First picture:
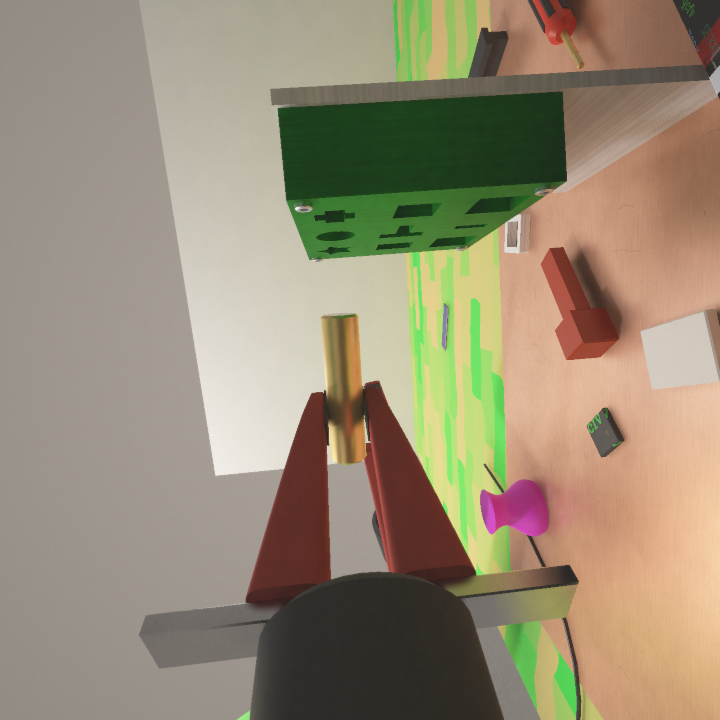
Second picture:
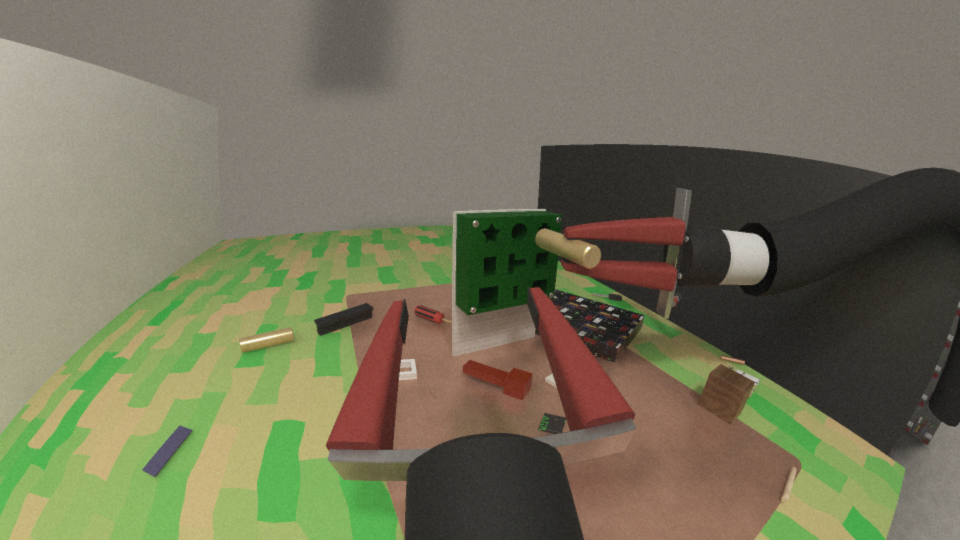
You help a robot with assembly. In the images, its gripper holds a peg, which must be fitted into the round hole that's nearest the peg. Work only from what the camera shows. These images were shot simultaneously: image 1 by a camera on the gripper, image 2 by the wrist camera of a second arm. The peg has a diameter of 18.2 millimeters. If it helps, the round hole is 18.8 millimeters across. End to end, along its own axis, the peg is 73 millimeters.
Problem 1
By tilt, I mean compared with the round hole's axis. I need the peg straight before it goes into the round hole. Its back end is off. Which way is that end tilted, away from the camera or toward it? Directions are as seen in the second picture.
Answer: Toward the camera.
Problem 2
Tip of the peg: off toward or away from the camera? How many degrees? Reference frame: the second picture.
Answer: Away, 7°
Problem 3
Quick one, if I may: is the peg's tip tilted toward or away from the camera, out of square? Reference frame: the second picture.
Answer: Away
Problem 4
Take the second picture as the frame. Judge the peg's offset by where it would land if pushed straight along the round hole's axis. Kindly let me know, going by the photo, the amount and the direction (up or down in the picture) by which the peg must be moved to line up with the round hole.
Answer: Down, 2.0 mm
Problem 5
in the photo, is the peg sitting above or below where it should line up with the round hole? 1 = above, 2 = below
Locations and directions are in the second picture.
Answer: 1
